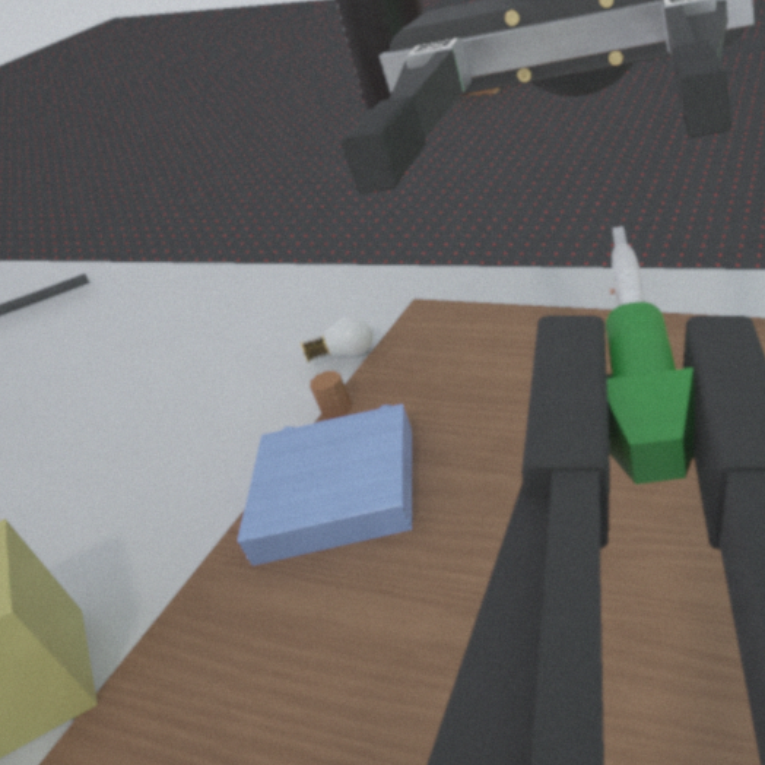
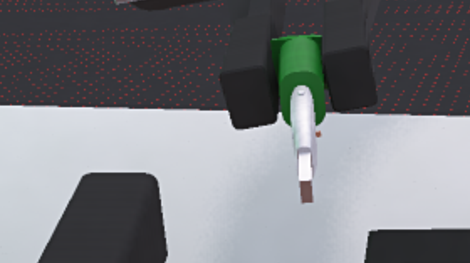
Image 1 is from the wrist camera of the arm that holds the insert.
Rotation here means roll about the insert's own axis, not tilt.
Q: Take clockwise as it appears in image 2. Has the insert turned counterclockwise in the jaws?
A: no
